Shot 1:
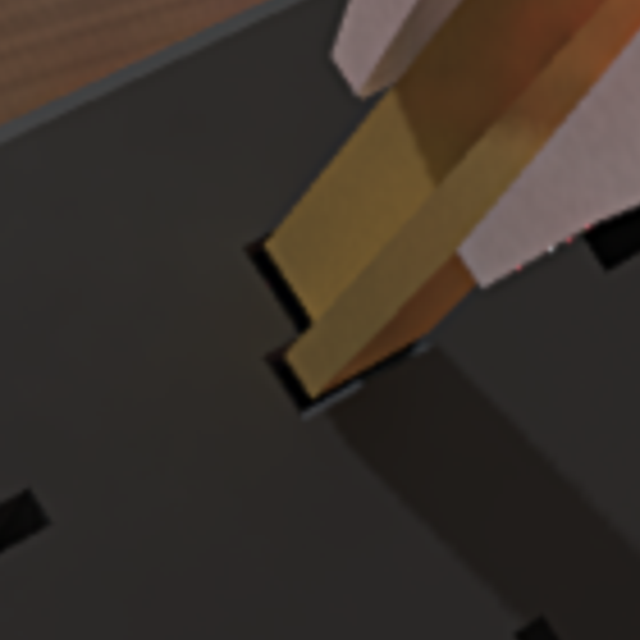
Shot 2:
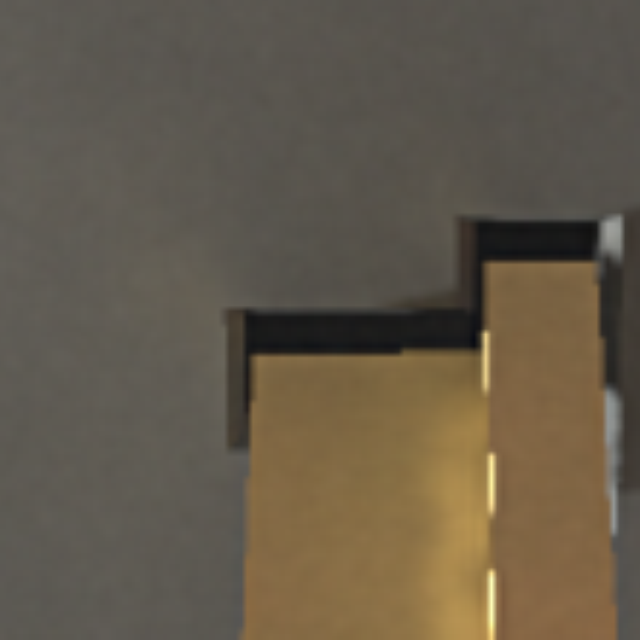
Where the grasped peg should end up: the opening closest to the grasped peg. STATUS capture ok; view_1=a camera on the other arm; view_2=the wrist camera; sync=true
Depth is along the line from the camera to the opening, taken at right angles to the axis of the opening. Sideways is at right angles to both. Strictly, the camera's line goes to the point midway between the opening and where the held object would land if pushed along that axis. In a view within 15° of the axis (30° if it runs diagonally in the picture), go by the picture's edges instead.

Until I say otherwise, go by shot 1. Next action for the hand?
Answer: It's lined up and straight, so guide it straight in.
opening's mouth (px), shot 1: (321, 306)
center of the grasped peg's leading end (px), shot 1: (328, 299)
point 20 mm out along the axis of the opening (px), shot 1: (456, 153)
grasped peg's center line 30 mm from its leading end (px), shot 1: (551, 51)
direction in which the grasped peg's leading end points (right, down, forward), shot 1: [-0.37, 0.19, 0.91]
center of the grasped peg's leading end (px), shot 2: (424, 403)
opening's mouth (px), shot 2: (423, 380)
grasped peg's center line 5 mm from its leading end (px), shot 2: (425, 510)
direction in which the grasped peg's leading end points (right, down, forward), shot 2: [-0.01, -0.42, 0.91]
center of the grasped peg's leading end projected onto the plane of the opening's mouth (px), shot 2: (424, 380)
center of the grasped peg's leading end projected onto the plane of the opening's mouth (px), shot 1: (321, 307)
